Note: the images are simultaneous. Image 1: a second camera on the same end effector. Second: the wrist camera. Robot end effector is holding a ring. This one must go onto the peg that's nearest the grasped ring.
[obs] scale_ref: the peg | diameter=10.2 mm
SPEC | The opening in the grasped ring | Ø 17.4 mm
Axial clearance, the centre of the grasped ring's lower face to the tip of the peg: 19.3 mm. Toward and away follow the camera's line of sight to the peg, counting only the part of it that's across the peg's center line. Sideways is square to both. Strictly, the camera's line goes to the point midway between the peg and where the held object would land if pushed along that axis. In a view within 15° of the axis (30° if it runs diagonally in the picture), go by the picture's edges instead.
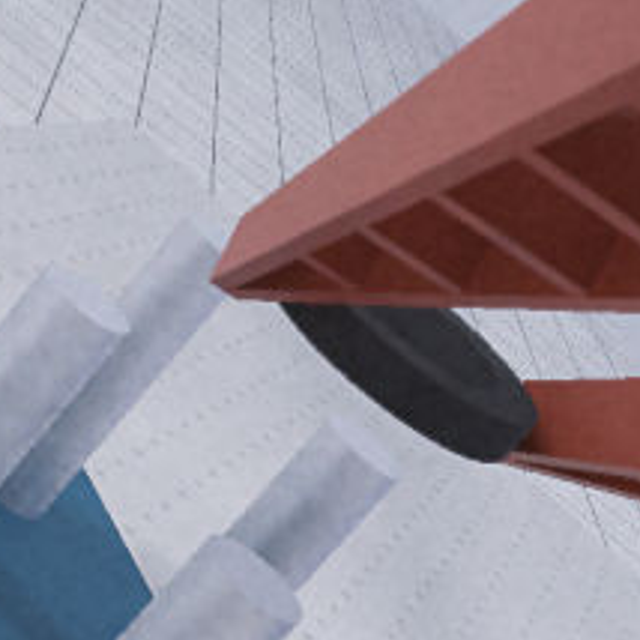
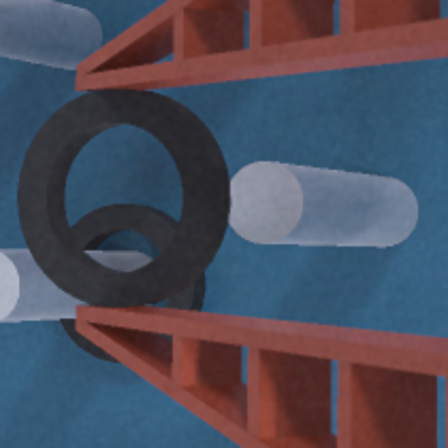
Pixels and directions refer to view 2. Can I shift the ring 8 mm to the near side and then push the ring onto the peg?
Yes. It's already straight, so go ahead.
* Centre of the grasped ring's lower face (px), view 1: (384,360)
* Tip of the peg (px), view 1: (255,578)
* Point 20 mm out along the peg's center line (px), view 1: (415,401)
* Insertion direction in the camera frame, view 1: [-0.61, 0.73, 0.31]
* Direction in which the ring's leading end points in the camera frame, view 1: [-0.58, 0.74, 0.34]
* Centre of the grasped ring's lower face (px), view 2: (129,198)
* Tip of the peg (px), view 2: (263,202)
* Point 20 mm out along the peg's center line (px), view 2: (191,196)
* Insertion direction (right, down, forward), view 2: [0.60, 0.01, 0.80]
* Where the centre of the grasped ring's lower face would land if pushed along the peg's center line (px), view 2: (202,203)
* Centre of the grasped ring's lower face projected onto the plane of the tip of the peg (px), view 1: (236,526)
